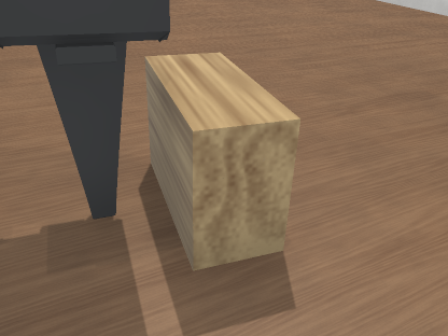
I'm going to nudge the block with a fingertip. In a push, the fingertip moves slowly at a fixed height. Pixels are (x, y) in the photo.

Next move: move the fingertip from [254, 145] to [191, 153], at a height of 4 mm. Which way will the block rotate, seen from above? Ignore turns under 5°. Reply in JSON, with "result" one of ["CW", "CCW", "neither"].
{"result": "CCW"}
